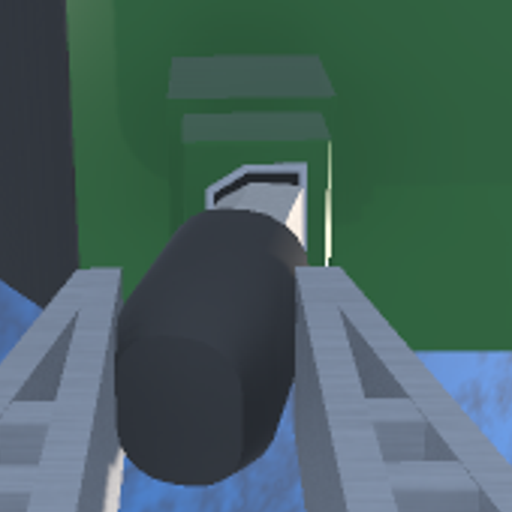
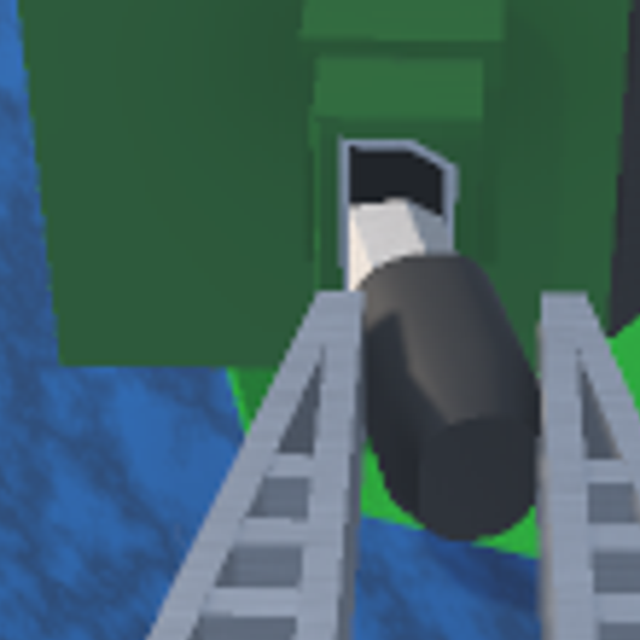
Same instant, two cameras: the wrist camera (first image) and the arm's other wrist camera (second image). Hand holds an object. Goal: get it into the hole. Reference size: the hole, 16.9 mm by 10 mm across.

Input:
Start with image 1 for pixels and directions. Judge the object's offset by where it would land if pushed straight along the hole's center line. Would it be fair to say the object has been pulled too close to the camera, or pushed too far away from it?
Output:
pulled

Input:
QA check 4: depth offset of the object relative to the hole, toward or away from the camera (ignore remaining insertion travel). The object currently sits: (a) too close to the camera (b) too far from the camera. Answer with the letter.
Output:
a

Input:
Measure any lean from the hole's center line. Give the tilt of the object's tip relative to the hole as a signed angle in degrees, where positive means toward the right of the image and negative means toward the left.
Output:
+14°

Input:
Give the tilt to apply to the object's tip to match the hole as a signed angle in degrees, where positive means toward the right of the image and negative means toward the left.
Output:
-14°
